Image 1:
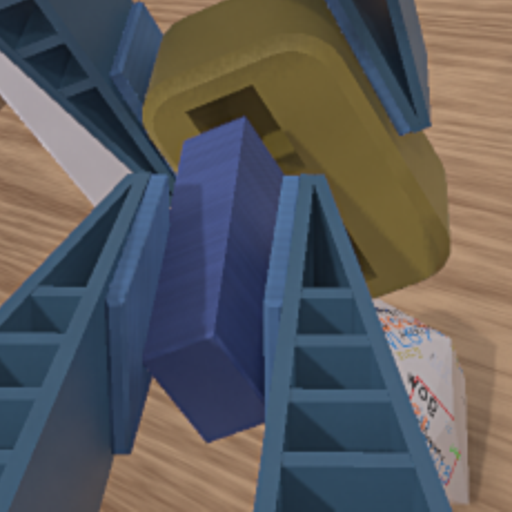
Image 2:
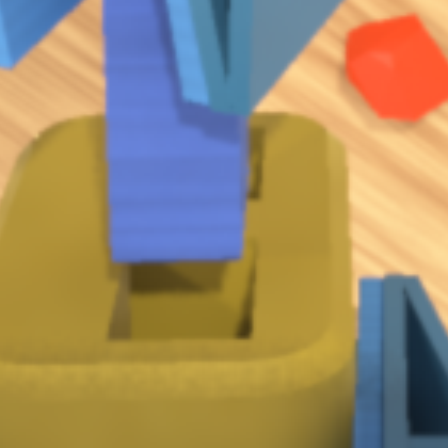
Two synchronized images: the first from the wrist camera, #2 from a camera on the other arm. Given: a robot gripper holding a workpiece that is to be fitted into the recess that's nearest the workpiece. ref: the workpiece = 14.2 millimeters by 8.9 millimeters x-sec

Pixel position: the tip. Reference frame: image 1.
[241, 166]
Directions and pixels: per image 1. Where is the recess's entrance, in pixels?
[246, 140]
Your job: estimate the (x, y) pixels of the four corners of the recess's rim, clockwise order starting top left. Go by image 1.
[185, 111], [252, 84], [306, 167], [241, 193]
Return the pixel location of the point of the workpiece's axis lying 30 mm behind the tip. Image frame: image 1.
[215, 353]
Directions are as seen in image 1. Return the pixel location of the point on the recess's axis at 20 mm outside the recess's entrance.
[230, 249]
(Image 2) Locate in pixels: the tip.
[184, 218]
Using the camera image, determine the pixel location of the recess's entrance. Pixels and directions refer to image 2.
[186, 286]
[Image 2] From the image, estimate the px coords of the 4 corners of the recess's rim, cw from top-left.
[128, 239], [258, 237], [251, 338], [105, 341]
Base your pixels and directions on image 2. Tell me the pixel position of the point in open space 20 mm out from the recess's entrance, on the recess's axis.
[179, 28]
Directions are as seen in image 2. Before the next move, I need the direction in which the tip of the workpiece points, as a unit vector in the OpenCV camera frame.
[0.00, 0.98, 0.22]
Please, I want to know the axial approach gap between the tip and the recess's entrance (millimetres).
6 mm
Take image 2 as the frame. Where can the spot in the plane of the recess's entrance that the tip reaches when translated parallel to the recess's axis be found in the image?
[186, 288]
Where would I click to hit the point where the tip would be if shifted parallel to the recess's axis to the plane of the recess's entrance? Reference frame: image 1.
[245, 138]
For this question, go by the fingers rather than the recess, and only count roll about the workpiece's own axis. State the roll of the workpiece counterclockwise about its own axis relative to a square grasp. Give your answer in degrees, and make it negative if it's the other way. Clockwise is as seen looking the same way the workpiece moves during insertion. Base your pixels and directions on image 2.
+27
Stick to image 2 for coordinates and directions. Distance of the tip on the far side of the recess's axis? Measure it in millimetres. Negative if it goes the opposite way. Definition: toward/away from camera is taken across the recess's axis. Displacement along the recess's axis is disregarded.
0
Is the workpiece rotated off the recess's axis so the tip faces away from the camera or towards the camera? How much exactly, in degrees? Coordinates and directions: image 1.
0 degrees
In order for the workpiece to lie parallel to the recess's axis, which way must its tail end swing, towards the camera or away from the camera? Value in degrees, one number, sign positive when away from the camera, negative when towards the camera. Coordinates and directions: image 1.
0
